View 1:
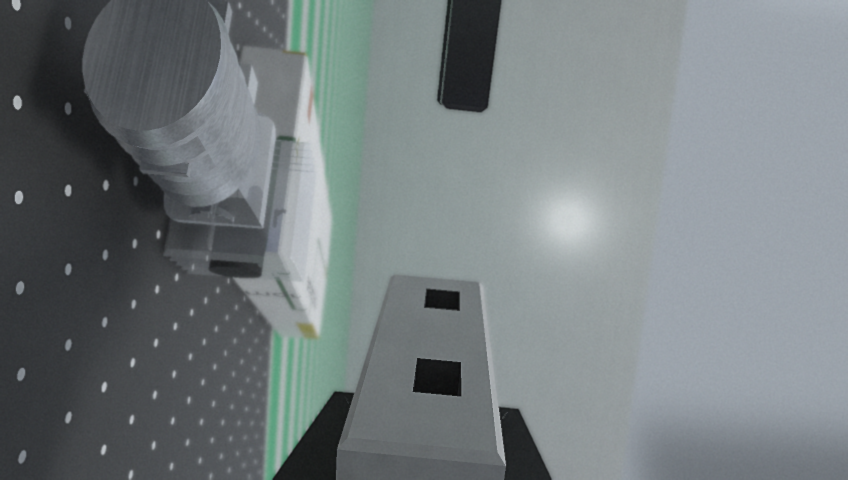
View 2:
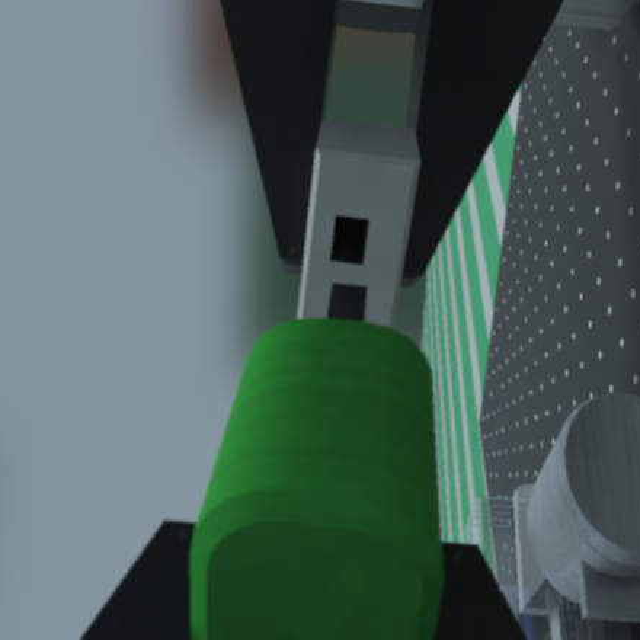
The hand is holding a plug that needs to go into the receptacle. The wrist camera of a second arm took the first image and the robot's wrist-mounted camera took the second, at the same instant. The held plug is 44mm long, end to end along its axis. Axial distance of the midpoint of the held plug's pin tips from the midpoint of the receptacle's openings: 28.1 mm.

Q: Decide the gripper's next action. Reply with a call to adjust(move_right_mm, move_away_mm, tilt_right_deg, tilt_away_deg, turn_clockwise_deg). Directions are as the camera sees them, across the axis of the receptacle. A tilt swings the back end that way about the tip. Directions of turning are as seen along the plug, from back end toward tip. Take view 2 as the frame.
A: adjust(-0.8, 2.9, 2, -3, 3)
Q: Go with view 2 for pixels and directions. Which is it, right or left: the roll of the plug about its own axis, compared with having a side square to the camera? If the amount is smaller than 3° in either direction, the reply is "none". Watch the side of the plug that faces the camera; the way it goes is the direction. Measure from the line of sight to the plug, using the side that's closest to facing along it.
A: none
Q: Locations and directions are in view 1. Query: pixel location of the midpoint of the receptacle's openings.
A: x=440, y=332
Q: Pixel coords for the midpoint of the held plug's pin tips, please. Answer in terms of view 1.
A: x=456, y=108
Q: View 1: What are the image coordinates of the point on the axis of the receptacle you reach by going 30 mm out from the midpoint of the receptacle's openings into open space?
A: x=463, y=89
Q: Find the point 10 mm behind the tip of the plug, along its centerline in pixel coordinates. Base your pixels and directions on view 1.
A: x=467, y=10
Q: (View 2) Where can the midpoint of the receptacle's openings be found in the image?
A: x=340, y=306
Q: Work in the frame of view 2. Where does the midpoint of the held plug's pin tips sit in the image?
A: x=341, y=385
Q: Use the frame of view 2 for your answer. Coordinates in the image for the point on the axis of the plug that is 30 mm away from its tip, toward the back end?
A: x=319, y=568
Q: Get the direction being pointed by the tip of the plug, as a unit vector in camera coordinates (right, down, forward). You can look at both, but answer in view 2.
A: [0.10, -0.46, 0.88]
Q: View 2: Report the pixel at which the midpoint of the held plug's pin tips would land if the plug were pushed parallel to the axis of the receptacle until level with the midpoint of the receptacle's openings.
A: x=347, y=289
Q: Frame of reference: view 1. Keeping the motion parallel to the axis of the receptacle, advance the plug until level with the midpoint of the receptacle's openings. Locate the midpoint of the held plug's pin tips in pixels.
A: x=434, y=342
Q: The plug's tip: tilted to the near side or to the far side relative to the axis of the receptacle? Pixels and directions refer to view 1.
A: Near side
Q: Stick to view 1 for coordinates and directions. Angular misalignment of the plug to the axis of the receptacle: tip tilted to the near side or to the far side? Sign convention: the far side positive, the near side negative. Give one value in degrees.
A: -3
